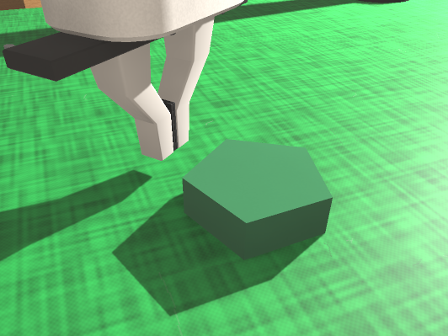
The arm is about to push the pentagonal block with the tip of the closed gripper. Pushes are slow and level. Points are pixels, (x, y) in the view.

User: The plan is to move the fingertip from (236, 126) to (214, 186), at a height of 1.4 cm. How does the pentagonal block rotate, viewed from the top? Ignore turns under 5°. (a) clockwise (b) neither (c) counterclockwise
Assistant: c

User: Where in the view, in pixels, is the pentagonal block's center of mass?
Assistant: (256, 191)

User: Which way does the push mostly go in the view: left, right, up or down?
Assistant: down
